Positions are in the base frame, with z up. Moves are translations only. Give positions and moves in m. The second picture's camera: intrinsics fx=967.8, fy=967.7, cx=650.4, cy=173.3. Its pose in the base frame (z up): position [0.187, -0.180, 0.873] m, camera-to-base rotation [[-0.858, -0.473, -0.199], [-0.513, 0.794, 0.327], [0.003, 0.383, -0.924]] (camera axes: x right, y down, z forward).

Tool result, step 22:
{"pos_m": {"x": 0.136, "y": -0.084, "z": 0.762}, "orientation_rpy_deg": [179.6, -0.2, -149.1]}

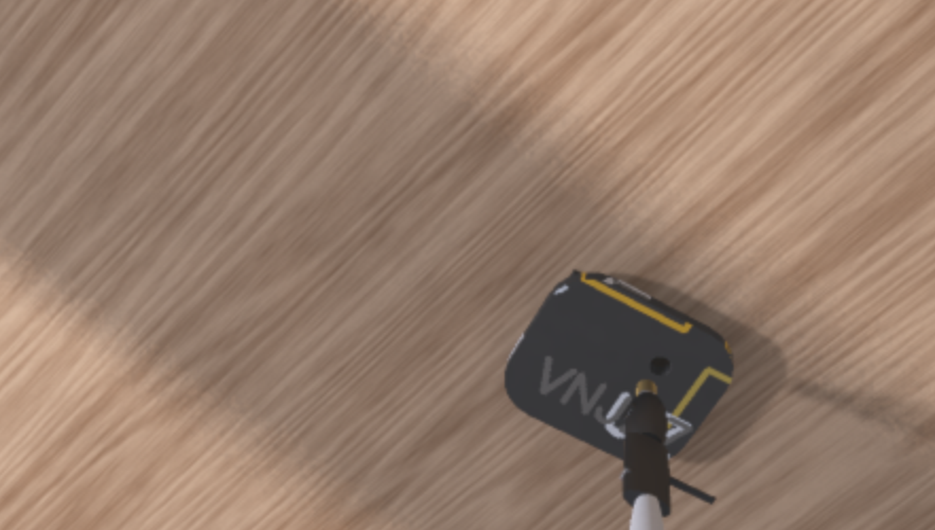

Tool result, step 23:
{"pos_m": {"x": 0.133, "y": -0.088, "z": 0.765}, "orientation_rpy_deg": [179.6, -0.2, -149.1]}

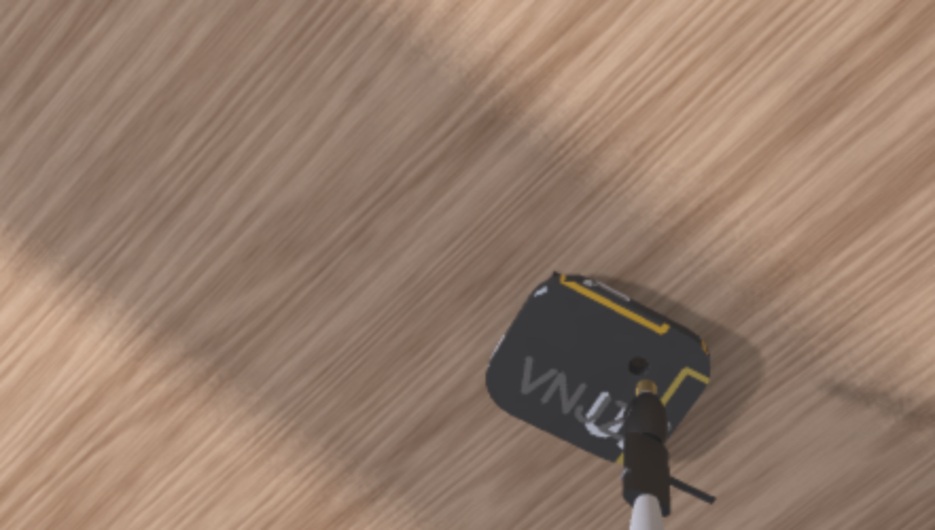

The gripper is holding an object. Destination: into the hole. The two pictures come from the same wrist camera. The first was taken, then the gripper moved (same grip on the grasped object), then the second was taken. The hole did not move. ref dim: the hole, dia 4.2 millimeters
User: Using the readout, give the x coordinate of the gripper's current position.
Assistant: 0.133
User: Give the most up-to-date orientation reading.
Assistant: [179.6, -0.2, -149.1]
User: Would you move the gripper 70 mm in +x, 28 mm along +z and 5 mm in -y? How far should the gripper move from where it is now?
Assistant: {"x": 0.070, "y": -0.005, "z": 0.028}
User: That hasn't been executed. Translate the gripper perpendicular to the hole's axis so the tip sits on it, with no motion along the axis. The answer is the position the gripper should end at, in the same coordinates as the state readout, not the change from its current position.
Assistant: {"x": 0.133, "y": -0.084, "z": 0.765}
